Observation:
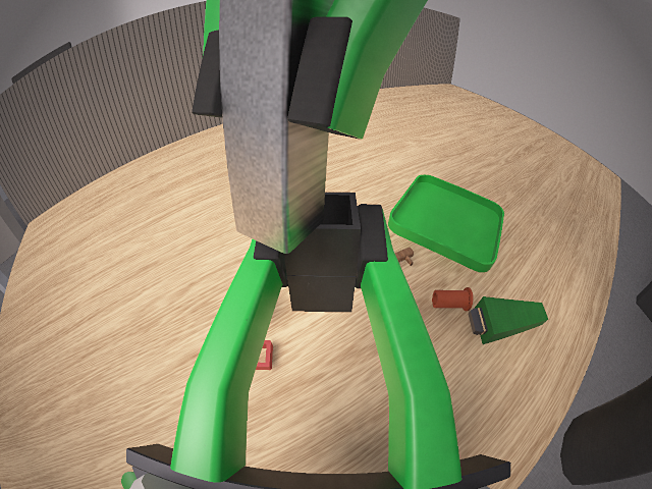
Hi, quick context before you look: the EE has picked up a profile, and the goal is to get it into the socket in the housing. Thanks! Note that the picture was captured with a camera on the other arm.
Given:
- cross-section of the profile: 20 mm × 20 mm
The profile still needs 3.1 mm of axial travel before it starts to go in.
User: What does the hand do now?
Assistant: Tilt the profile's tail end 3.3° to the left, pivoting on its leading end. Roll it 28.1° anticlockwise, as seen from its tail end. Move the profile 14 mm to the right and 14 mm away from the viewer. Then slide it straight in.
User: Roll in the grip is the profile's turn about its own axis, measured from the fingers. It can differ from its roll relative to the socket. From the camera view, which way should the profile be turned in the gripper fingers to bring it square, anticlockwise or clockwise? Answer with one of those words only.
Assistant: anticlockwise
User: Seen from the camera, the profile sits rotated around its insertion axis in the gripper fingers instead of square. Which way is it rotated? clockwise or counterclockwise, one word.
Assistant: clockwise
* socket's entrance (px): (321, 208)
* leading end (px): (280, 224)
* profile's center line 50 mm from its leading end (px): (278, 49)
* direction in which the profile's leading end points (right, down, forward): [-0.06, 0.78, 0.63]
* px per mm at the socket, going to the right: 2.8
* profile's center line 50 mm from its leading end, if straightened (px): (266, 49)
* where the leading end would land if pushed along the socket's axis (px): (281, 233)
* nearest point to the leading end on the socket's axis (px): (321, 200)
